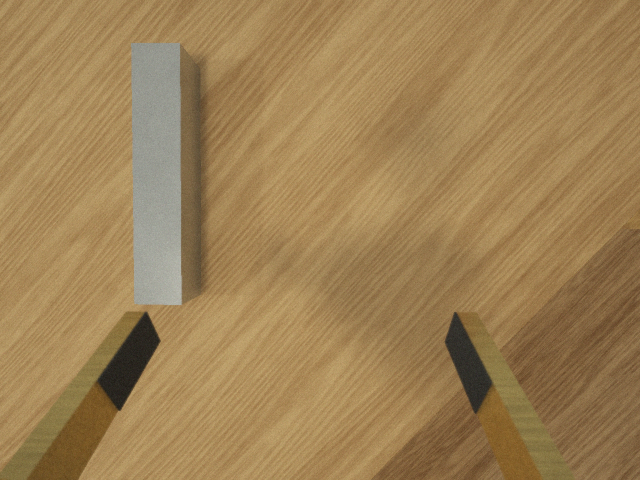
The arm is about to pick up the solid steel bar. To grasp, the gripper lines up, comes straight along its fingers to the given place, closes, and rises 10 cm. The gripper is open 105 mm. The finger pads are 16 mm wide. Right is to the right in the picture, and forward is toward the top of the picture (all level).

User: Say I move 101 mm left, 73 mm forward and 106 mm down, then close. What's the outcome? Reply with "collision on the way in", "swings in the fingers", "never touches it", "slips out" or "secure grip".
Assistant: secure grip
